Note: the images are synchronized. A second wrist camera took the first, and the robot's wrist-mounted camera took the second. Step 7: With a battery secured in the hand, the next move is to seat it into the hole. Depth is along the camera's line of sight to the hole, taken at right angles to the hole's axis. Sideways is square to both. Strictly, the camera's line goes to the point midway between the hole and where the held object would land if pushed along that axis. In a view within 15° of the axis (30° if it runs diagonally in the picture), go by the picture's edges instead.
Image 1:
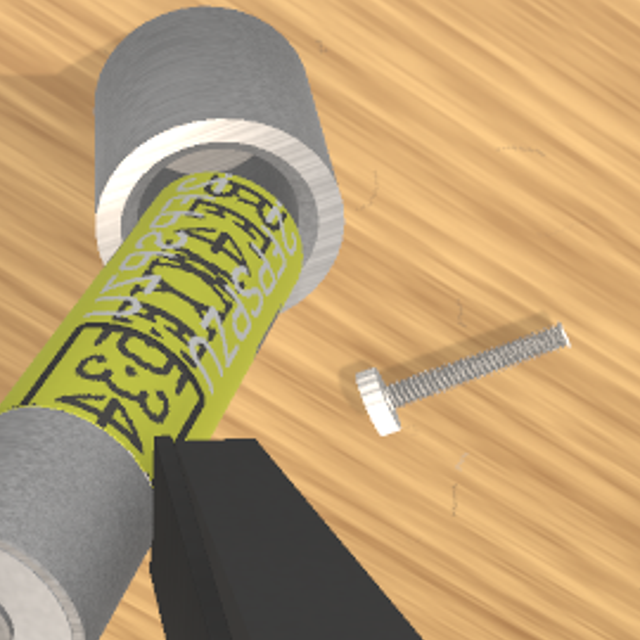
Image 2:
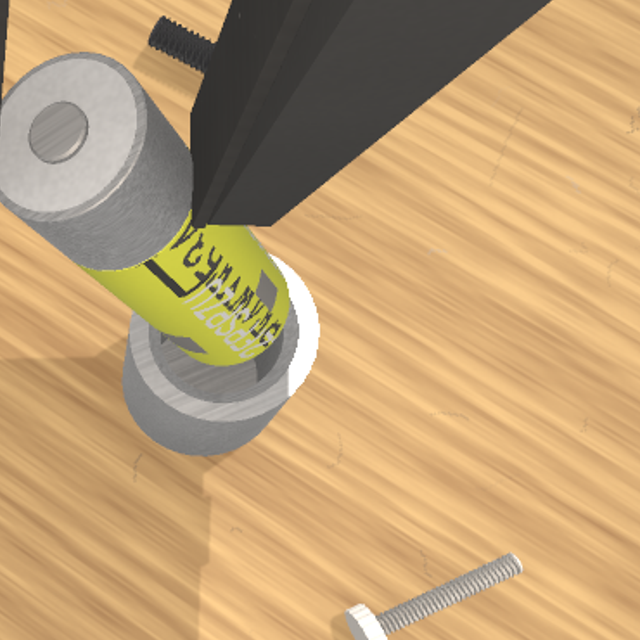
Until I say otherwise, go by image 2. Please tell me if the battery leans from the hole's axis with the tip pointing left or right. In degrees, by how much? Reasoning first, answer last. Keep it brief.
Tip at x=228, y=307
50 mm back along its center line: x=111, y=187
If it were straight, that would be at x=286, y=173
The difference has a component of 156.3 px left
At about 8.98 px/mm, that's 156.3 / 8.98 = 17.4 mm
Its tail end leans asin(17.4 / 50) = 20° that way, so its tip points right
=> Right, 20°
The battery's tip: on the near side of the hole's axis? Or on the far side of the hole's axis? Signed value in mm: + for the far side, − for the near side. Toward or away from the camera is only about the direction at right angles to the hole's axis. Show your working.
Image 2: tip at x=228, y=307, hole at x=223, y=331
Image 1: tip at x=223, y=242, hole at x=218, y=227
Let g be the gap along the axis, d the offset away from image 2's camera, and s the offset to the right in image 2
s ≈ -0.7 mm
In image 2 it looks 3.6 mm out along the axis: 0.29 g + 0.96 d + 0.01 s = 3.6
In image 1 it looks 1.7 mm out along the axis: 0.52 g - 0.72 d + 0.46 s = 1.7
Solving: g = 6.4 mm, d = 1.8 mm
=> +1.8
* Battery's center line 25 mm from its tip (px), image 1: x=148, y=358
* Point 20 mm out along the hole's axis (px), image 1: x=232, y=324
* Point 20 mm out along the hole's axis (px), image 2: x=240, y=292
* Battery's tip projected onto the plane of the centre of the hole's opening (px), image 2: x=223, y=319
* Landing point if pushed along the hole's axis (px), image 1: x=219, y=213
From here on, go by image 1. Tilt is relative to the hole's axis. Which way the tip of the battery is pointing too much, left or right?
It points too much to the right.
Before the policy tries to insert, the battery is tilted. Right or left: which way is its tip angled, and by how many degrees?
Right, 21 degrees
